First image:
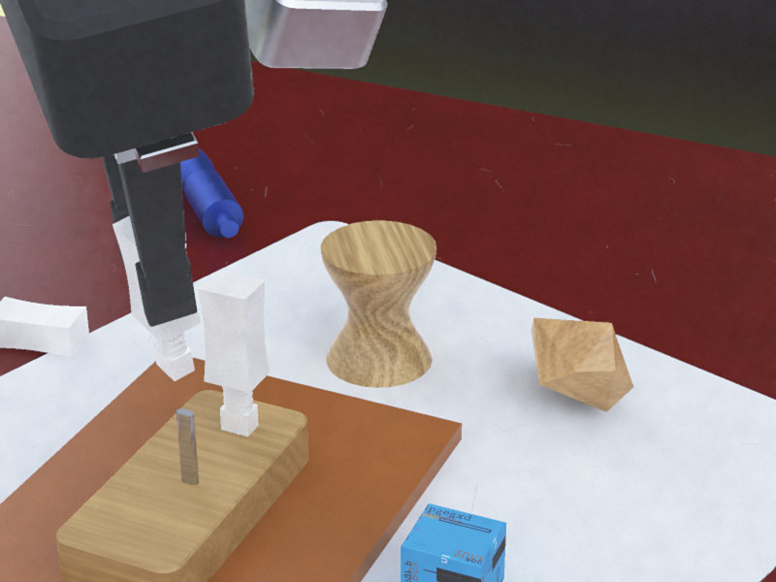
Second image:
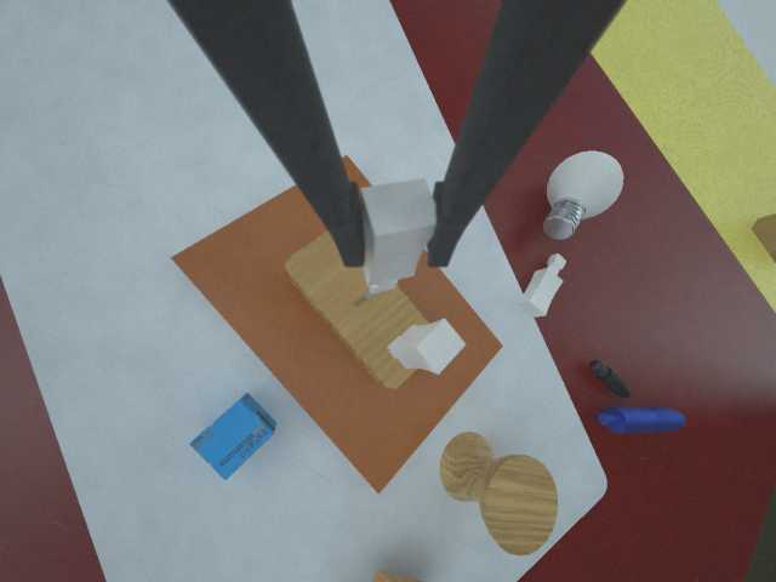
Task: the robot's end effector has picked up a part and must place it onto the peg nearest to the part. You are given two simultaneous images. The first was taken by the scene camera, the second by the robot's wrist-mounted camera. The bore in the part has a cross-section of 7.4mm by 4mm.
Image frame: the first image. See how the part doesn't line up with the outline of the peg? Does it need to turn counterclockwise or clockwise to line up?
counterclockwise

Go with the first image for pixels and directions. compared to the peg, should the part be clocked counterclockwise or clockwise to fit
counterclockwise

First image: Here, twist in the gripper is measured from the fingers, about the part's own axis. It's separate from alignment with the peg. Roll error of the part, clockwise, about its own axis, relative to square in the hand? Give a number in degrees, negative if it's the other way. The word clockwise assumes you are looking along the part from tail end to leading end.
-17

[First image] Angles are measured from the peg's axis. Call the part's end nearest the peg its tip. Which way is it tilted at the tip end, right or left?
right

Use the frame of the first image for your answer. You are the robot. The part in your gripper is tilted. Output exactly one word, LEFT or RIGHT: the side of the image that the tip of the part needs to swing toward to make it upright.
LEFT

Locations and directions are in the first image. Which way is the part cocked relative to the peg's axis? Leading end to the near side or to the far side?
far side

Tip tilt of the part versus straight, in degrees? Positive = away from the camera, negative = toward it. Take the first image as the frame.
+12°
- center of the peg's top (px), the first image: (185,412)
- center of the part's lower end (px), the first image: (175,367)
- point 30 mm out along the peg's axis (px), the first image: (179,340)
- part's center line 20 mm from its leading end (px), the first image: (167,325)
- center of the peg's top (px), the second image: (369,294)
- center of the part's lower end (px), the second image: (380,283)
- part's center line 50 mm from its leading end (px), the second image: (394,229)
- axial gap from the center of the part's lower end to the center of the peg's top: 19.0 mm
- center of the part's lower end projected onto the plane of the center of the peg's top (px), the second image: (371,290)
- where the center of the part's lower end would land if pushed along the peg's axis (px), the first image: (179,412)

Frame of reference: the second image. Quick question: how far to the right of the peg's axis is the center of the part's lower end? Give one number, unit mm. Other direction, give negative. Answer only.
0.8
